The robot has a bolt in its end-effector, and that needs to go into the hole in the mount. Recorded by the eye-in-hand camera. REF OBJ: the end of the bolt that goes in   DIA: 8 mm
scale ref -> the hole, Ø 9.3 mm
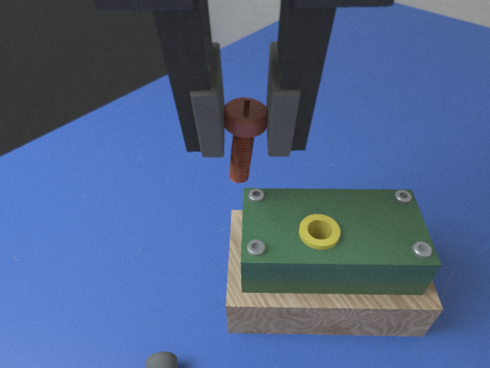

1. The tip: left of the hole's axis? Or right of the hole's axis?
Left
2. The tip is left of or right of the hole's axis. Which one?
Left
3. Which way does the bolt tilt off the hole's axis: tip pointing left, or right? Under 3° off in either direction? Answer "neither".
Left
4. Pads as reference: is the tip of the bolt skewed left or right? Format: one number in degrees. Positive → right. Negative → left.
-6
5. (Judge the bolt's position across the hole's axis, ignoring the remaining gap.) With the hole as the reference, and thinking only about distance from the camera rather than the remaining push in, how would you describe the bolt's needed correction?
Closer to the camera
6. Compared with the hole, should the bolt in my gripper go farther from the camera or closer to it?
It should go closer to the camera.
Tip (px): [238, 176]
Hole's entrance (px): [319, 229]
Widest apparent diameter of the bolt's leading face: 20 px
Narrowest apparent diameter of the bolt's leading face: 14 px
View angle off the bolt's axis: 46°
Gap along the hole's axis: 8.8 mm
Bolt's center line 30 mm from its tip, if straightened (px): [236, 112]
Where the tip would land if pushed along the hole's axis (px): [239, 192]
